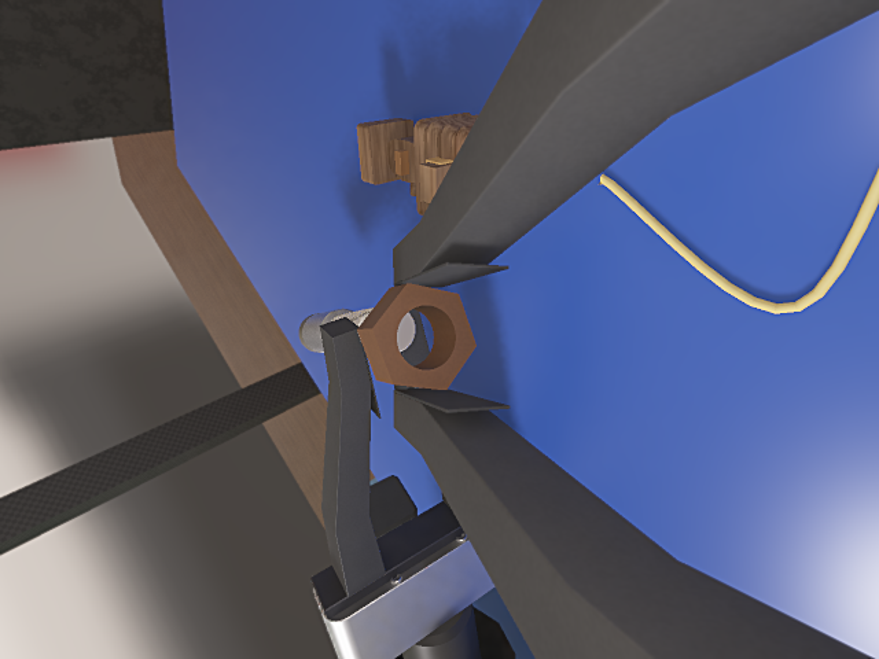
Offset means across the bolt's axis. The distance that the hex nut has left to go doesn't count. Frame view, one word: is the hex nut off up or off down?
down
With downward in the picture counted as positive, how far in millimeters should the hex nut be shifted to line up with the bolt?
-2.7 mm
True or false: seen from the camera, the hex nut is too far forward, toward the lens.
True
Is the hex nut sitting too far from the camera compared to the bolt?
No
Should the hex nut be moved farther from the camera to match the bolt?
Yes
